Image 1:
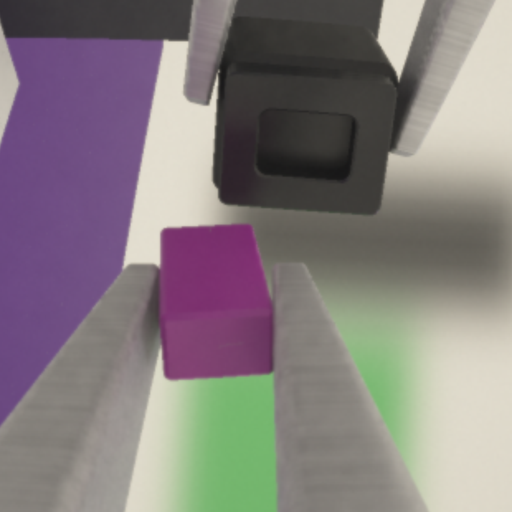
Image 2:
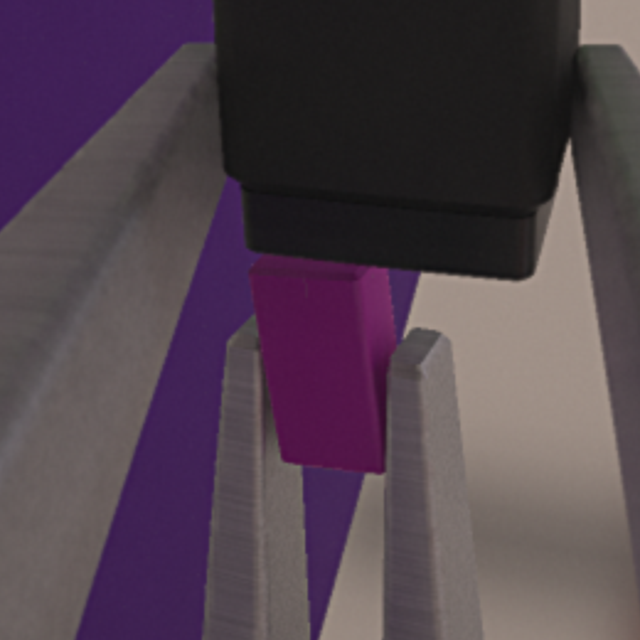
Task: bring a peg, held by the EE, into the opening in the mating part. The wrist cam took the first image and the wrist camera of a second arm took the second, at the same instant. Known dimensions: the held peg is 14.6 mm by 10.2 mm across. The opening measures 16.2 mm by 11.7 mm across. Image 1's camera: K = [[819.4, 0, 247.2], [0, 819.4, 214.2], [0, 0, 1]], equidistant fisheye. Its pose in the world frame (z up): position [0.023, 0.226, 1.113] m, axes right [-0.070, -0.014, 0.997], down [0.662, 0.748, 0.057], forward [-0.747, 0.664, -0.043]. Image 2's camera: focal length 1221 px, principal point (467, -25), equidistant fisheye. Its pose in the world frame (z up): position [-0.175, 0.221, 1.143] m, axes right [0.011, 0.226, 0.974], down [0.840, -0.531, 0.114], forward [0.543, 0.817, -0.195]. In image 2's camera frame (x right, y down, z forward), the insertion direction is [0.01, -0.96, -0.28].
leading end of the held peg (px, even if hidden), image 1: (207, 253)
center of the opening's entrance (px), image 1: (306, 146)
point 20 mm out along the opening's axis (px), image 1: (313, 194)
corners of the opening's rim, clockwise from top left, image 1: (260, 109), (357, 117), (349, 182), (255, 175)
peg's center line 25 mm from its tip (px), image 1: (216, 333)
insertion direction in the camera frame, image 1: [0.02, -0.42, 0.91]
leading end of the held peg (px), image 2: (315, 254)
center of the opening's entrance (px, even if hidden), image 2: (410, 213)
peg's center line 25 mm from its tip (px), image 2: (342, 427)
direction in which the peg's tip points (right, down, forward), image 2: [-0.09, -0.97, -0.21]
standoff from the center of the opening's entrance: 14.2 mm
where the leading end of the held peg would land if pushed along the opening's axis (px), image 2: (310, 146)
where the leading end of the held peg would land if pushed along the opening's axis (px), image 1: (212, 215)
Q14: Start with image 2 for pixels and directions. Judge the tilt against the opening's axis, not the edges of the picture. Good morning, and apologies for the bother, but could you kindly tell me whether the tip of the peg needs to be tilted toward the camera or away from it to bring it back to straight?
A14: Toward
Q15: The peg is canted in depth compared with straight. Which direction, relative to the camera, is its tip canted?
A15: Away from the camera
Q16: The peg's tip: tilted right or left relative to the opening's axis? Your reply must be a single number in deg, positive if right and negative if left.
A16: -5
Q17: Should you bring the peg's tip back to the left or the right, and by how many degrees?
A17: The right, 5°
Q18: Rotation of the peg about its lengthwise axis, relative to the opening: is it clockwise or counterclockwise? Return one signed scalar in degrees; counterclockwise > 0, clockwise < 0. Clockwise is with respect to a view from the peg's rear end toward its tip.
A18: 5
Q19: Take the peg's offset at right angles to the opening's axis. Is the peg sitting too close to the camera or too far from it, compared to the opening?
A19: Too far
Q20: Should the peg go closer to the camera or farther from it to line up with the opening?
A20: Closer
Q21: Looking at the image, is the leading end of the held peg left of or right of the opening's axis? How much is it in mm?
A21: left, 10.6 mm
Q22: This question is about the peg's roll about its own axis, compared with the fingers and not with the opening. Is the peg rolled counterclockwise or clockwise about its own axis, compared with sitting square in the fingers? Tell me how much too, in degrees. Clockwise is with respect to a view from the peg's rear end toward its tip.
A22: 0 degrees
